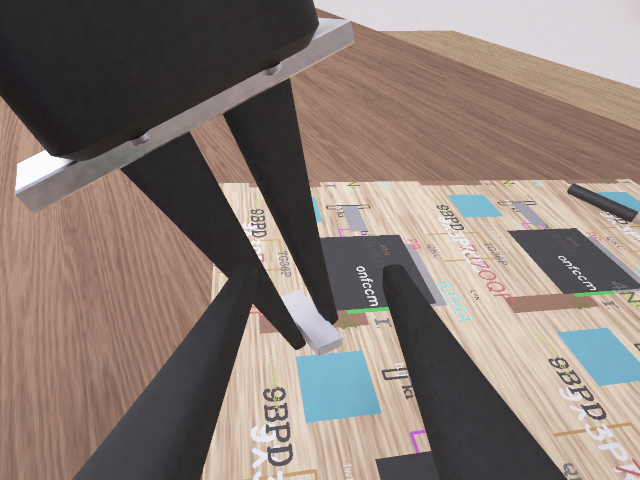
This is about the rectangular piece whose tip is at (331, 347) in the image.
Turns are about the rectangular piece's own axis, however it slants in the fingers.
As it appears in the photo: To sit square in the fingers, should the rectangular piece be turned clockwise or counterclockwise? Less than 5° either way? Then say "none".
counterclockwise
